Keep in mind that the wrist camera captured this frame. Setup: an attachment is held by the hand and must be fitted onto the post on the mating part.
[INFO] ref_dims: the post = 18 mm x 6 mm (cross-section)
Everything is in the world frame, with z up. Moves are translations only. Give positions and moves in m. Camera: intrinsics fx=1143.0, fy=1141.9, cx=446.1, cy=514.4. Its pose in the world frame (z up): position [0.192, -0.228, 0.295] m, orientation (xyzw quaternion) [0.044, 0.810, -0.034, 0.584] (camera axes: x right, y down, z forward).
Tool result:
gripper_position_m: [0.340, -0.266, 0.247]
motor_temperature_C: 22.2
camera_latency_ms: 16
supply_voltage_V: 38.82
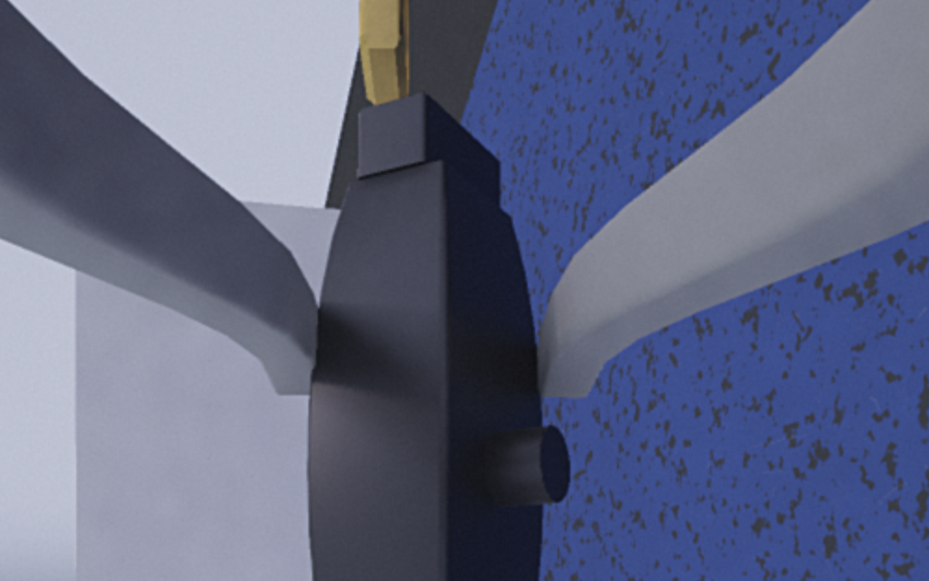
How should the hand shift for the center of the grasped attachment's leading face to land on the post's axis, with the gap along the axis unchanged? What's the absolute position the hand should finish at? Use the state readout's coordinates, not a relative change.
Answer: [0.340, -0.266, 0.254]
